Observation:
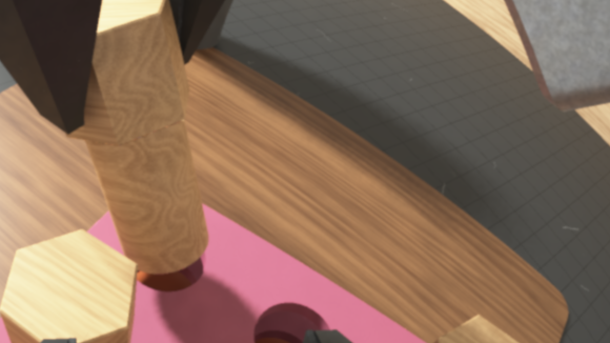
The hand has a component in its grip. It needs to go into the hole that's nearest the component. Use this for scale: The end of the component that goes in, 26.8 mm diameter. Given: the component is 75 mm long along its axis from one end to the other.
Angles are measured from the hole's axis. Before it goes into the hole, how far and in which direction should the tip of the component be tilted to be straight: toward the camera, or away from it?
12° away from the camera

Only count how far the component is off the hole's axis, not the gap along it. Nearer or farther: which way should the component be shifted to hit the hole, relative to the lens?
Farther

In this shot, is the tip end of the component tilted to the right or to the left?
It's tilted to the right.
